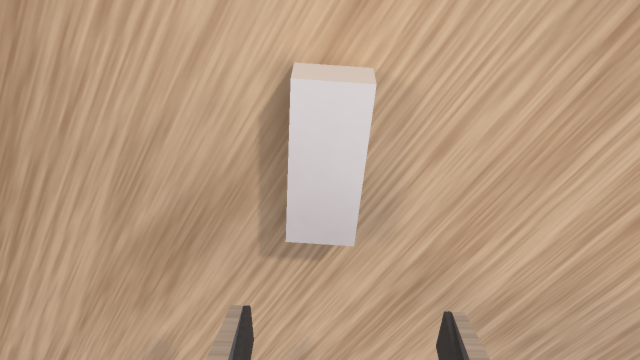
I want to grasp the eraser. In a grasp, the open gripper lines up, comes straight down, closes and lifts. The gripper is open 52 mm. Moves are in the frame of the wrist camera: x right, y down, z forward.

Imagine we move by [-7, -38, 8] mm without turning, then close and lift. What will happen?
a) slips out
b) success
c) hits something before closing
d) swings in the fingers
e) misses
e

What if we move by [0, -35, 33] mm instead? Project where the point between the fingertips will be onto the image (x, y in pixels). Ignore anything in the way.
[340, 195]

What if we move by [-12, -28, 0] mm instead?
[303, 226]

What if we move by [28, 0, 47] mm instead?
[413, 286]

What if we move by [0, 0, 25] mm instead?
[341, 301]

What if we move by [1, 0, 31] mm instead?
[343, 297]

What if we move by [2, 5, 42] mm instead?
[345, 304]

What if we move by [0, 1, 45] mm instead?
[339, 290]

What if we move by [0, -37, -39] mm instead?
[356, 196]
